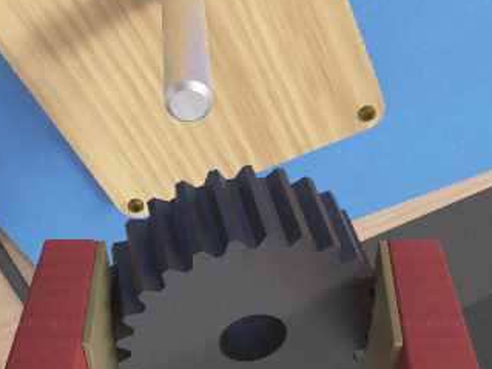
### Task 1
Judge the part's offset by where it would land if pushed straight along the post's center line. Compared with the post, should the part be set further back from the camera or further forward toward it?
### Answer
Further forward

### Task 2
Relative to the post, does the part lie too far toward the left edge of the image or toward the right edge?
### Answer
It lies too far toward the right edge.

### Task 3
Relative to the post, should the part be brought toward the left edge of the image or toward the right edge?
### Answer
It should be brought toward the left edge.

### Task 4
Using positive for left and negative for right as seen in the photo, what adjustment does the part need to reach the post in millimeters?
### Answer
+6 mm

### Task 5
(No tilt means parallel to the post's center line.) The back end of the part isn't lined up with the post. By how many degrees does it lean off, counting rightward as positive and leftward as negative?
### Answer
+8°
